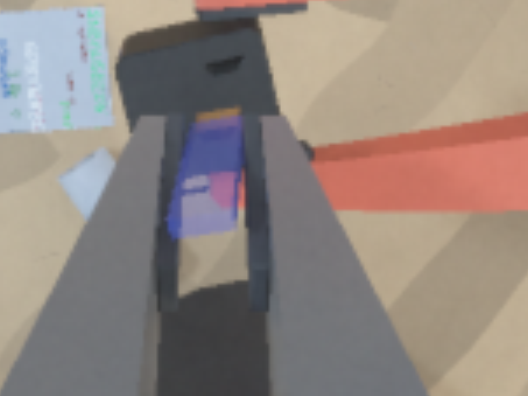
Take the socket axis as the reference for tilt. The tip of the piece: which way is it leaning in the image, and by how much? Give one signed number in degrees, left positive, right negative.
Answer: -4°
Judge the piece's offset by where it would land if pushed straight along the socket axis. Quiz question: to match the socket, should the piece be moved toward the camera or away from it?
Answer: Toward it
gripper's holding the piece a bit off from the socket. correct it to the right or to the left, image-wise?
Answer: to the right
